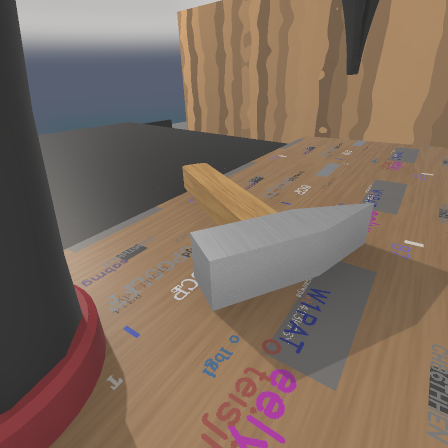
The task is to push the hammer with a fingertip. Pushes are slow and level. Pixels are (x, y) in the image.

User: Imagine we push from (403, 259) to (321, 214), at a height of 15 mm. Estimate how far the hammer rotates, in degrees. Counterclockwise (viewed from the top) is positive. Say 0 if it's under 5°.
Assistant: 28
